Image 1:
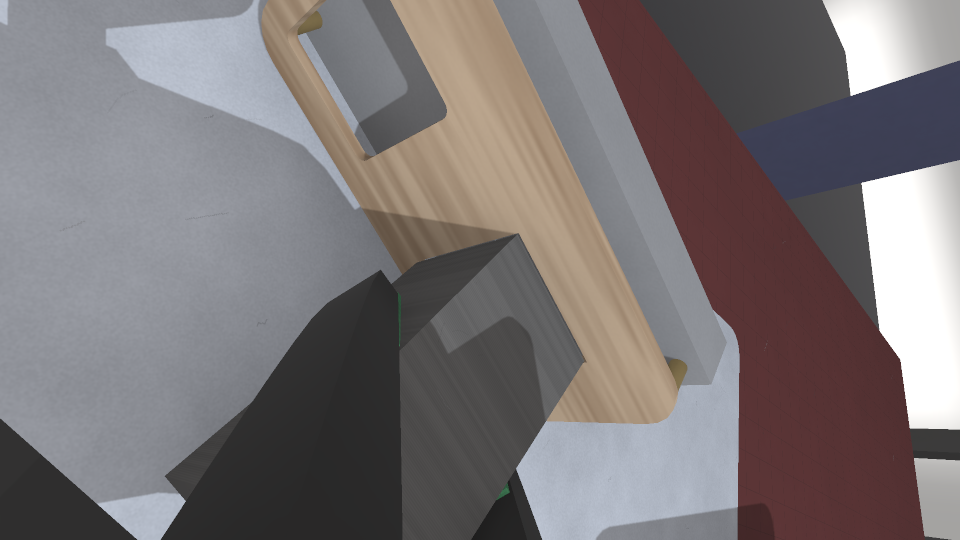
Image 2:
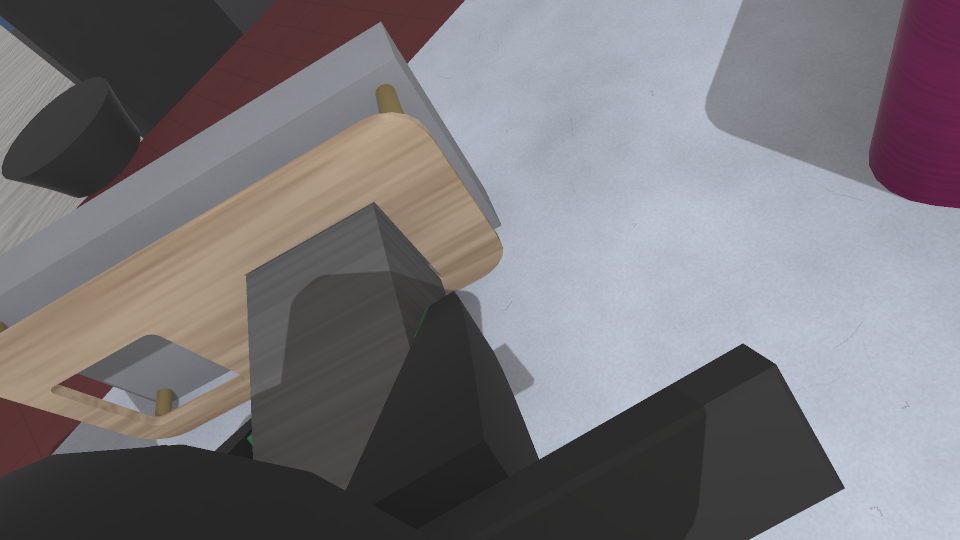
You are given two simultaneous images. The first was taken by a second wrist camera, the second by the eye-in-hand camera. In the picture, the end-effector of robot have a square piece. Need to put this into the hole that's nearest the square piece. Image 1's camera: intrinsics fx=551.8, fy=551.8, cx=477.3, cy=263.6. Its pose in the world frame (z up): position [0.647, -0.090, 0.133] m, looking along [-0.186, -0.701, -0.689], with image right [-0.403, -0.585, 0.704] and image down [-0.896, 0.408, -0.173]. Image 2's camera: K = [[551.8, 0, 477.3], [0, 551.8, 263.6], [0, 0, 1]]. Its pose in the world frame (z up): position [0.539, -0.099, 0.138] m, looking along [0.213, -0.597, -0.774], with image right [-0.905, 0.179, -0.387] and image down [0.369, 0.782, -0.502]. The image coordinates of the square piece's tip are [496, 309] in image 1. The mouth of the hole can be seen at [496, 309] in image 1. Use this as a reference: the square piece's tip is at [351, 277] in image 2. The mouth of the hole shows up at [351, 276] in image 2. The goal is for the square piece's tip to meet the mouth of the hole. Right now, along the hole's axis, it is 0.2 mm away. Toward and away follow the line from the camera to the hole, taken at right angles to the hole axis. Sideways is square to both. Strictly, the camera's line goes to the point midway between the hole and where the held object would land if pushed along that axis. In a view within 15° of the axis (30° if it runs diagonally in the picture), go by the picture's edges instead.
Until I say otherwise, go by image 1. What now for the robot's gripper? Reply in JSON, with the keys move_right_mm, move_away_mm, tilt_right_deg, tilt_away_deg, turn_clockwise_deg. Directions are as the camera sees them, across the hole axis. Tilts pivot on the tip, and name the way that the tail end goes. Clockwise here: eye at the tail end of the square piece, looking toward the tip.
{"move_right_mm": 0.2, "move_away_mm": 0.1, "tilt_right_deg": 0, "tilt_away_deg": 0, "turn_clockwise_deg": 0}

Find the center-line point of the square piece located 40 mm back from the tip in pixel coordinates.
[406, 409]

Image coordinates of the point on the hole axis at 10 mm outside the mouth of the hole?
[477, 331]

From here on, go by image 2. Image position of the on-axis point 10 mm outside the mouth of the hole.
[357, 304]

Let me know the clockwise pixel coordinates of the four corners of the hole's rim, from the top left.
[244, 274], [374, 201], [443, 278], [334, 336]

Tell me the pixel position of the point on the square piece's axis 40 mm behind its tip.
[375, 403]

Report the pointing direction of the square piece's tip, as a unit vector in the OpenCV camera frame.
[-0.29, -0.73, 0.62]

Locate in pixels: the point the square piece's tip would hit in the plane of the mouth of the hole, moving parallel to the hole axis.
[351, 277]

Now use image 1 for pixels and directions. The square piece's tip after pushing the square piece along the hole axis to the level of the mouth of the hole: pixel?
[496, 308]

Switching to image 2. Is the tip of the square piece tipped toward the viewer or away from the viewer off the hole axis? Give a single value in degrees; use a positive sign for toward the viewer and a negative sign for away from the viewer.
0
